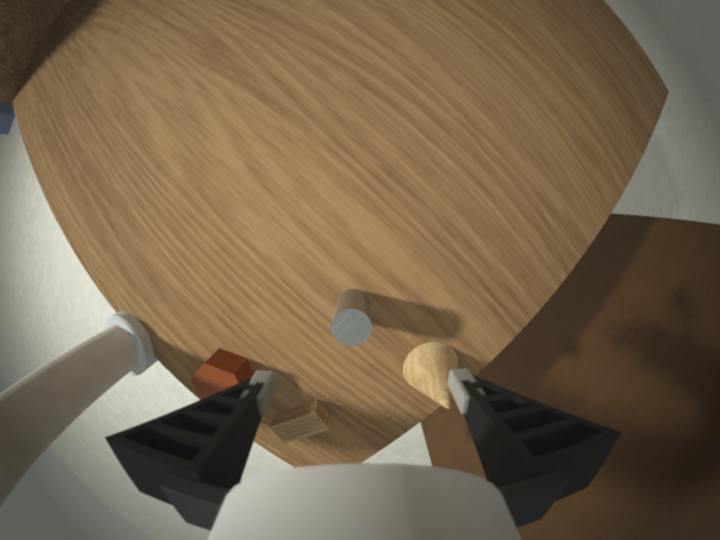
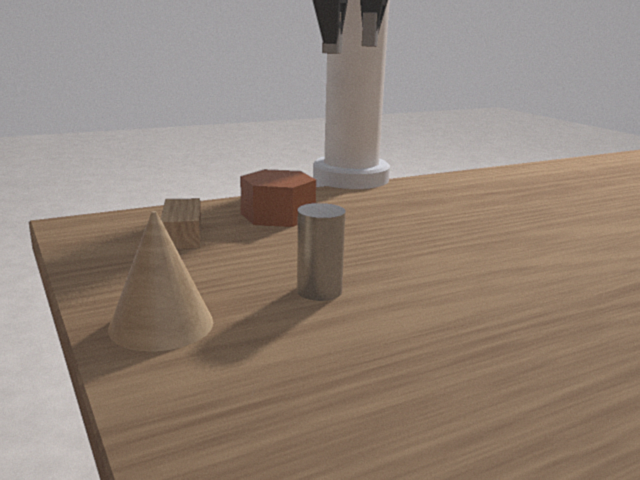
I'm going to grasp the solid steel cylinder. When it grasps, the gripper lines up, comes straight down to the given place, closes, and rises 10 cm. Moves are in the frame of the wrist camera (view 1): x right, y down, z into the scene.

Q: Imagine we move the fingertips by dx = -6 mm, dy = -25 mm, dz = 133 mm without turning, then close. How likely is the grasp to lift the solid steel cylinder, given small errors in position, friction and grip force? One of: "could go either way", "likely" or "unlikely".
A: unlikely

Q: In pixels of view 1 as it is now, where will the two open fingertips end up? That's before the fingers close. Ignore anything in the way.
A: (311, 295) and (396, 294)

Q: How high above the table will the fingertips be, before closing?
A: 29 mm

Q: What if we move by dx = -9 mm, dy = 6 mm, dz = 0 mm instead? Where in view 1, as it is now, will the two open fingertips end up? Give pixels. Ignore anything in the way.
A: (260, 389) and (428, 390)

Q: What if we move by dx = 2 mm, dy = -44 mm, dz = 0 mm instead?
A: (277, 279) and (457, 277)

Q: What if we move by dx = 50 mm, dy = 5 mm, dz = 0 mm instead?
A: (390, 391) and (538, 374)

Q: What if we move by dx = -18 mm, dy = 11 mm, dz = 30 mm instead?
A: (262, 375) and (398, 377)

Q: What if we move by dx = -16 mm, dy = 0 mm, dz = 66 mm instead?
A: (282, 341) and (394, 342)

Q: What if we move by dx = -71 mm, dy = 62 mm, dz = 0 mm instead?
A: (176, 458) and (296, 482)

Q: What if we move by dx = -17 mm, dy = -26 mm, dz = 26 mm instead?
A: (258, 312) and (403, 313)

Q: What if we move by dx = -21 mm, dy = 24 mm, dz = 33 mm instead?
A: (260, 393) and (390, 396)
